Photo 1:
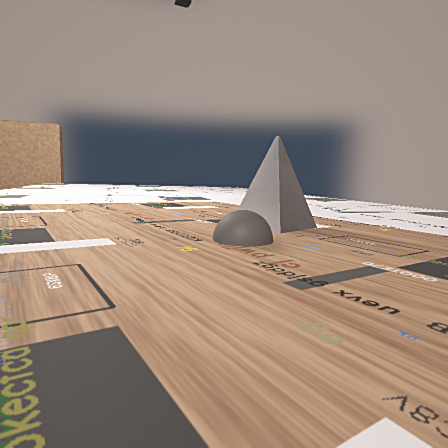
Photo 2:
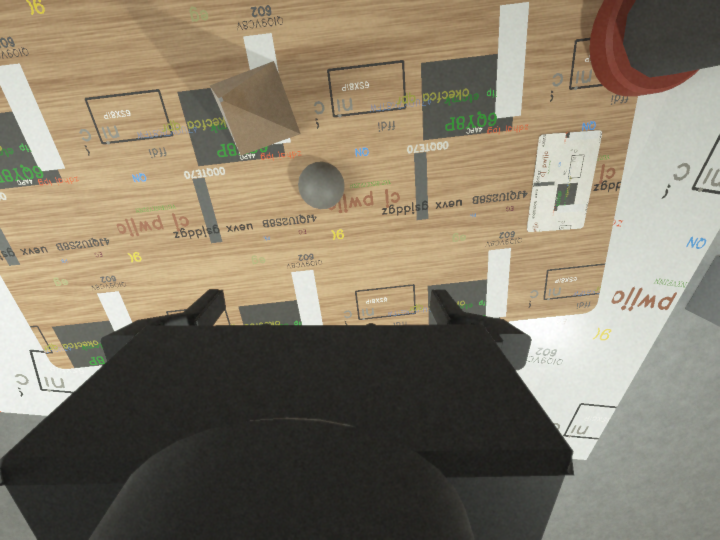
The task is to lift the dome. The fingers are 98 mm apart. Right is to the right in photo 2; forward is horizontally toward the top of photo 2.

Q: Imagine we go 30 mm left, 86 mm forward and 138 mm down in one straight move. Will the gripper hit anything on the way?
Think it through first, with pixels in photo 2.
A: Path of the gripper's tip: (328, 298) to (296, 117)
Height above the table: 156 mm to 18 mm
After 137 mm, a finger hits the steel pyramid at (230, 129).
Answer: Yes
